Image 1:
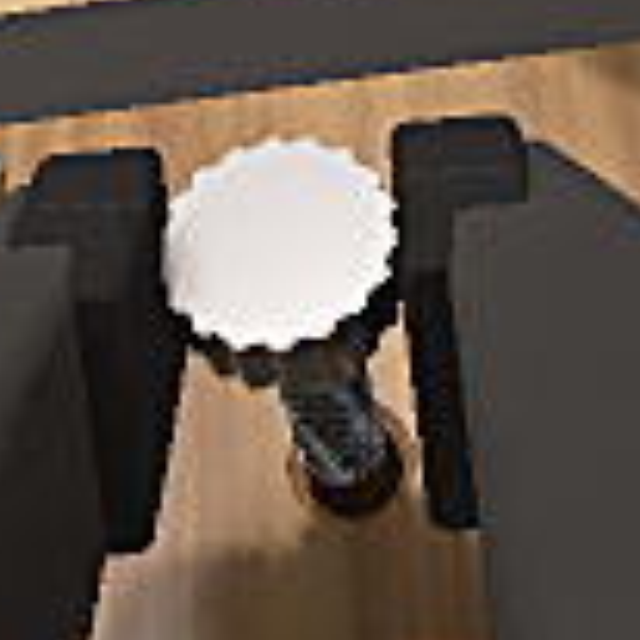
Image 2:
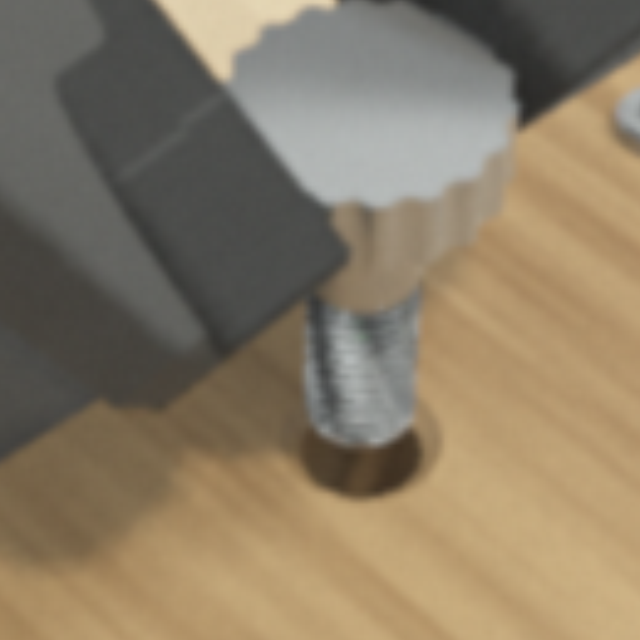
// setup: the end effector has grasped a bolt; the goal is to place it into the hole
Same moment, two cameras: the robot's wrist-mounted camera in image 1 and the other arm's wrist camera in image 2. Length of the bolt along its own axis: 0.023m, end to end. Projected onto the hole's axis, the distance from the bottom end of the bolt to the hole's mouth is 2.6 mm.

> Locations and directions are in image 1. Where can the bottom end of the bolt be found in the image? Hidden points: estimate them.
x=343, y=442

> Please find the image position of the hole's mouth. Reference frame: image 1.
x=351, y=461

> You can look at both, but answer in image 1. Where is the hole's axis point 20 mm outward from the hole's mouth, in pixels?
x=287, y=301

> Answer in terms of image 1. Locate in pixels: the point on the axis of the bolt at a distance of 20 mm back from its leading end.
x=284, y=266

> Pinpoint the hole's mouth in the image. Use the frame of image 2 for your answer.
x=361, y=438

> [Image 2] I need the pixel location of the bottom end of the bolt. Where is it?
x=360, y=405

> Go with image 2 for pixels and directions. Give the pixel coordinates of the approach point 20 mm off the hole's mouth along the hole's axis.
x=362, y=167

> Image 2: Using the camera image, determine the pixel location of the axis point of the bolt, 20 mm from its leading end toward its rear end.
x=366, y=140

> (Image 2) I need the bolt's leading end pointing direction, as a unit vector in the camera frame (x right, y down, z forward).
[0.00, 0.72, 0.70]

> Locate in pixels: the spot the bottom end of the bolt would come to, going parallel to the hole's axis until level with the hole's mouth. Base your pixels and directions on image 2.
x=360, y=438

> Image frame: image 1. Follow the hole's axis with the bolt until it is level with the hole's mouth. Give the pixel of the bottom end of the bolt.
x=351, y=461

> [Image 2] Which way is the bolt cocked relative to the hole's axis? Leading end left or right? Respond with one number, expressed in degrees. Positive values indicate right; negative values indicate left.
-1

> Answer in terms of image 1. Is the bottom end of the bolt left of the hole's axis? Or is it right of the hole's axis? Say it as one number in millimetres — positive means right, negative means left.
0
